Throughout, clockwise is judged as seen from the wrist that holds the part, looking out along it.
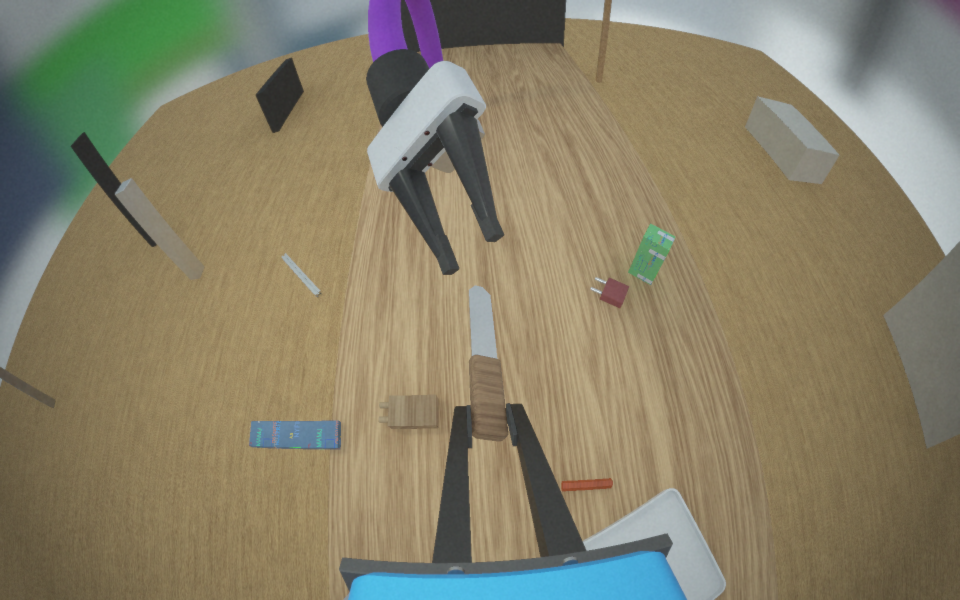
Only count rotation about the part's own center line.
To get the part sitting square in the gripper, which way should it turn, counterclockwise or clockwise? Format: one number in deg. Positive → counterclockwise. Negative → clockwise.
20
